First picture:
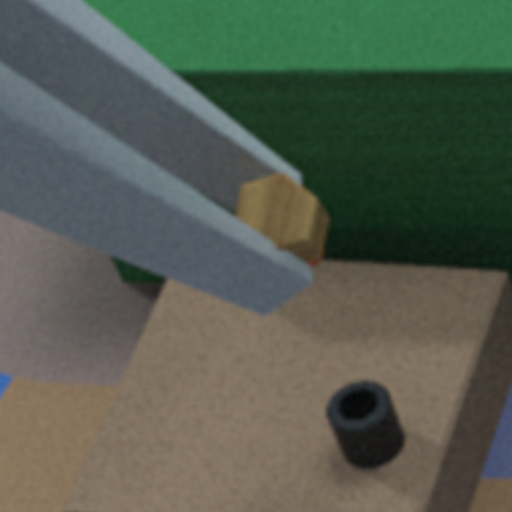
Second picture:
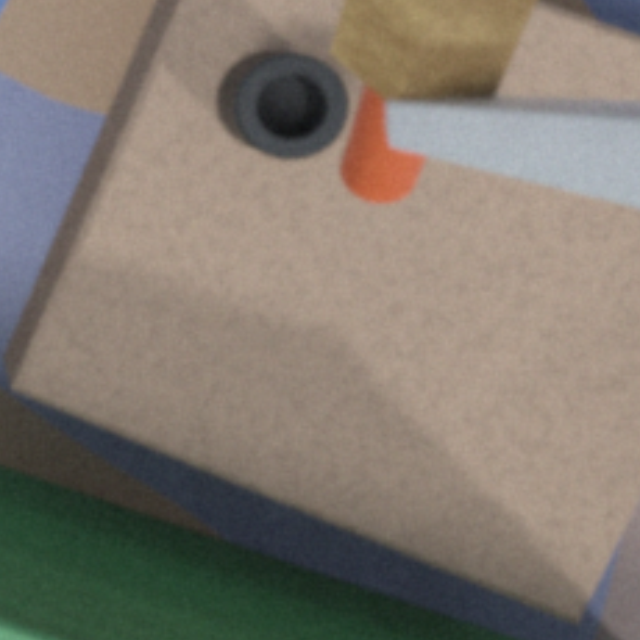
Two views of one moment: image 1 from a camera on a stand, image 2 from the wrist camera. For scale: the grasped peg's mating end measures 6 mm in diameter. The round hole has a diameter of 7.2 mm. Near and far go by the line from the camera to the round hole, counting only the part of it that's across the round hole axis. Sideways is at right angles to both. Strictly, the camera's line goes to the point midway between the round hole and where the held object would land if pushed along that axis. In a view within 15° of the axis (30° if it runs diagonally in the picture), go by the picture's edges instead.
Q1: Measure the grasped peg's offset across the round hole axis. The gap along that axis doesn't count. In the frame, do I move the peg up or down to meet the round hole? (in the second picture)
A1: up
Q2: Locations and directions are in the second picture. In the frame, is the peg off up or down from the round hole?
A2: down
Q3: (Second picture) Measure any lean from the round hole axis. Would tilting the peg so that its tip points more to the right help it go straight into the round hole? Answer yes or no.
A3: no
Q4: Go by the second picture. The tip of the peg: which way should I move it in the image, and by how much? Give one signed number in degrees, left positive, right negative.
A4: 4°
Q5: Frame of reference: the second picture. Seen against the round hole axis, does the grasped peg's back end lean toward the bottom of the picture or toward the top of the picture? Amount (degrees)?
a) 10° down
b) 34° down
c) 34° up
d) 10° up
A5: c
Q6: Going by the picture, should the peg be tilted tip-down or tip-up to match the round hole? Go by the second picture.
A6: tip-up
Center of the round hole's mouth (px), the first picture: (357, 404)
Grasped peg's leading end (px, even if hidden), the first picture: (305, 252)
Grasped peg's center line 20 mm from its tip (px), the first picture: (289, 232)
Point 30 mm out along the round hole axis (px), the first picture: (313, 295)
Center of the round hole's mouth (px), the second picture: (291, 107)
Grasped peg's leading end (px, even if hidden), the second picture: (377, 175)
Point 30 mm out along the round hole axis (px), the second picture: (365, 127)
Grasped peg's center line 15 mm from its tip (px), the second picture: (408, 85)
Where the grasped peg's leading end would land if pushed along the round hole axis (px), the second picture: (284, 140)
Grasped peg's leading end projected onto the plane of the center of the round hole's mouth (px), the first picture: (360, 388)
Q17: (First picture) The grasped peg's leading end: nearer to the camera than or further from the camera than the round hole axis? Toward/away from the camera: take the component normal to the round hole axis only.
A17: Further
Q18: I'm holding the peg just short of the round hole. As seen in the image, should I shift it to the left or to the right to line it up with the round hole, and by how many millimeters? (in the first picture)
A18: To the left, 1 mm
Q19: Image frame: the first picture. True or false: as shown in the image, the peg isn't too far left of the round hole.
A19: True
